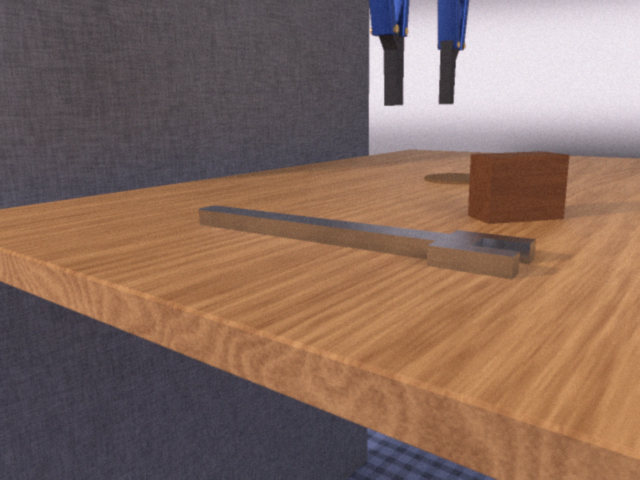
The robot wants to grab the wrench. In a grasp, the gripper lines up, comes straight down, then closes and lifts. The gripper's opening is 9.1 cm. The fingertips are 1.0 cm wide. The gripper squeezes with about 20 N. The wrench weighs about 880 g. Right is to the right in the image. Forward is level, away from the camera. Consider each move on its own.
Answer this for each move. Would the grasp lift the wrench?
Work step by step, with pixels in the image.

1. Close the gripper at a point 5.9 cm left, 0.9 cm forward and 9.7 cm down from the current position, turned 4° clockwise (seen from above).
Open fingertips: (305, 247) and (371, 224)
Their height above the table: 0.6 cm
Way in: clear.
The fingers overlap it by 0.8 cm from their tips.
Width at the pads: 2.3 cm
Once gripped, the pads press on it head-on.
Weight: about 880 g
Center of mass: (350, 234), 0.7 cm horizontally from the middle of where it's gripped
The pads can hold that.
Answer: Yes

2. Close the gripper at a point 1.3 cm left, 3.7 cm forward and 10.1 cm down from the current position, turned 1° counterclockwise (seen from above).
Open fingertips: (371, 243) and (414, 221)
Their height above the table: 0.2 cm
Way in: a finger hits the wrench at (360, 229).
Answer: No

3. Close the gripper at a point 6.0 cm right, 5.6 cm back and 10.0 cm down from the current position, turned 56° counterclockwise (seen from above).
Open fingertips: (478, 243) and (581, 276)
Their height above the table: 0.4 cm
Way in: clear.
The fingers overlap it by 1.0 cm from their tips.
They meet a corner or a slope.
That's too steep for friction to hold.
Answer: No

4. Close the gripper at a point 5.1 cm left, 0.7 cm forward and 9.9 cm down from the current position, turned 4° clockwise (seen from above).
Open fingertips: (316, 250) and (380, 226)
Their height above the table: 0.5 cm
Way in: clear.
The fingers overlap it by 1.0 cm from their tips.
Width at the pads: 2.3 cm
Once gripped, the pads press on it head-on.
Weight: about 880 g
Center of mass: (350, 234), 0.0 cm horizontally from the middle of where it's gripped
The pads can hold that.
Answer: Yes

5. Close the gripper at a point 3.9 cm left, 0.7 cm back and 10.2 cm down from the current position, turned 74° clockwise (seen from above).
Open fingertips: (310, 242) and (430, 249)
Their height above the table: 0.1 cm
Way in: a finger hits the wrench at (430, 234).
Answer: No
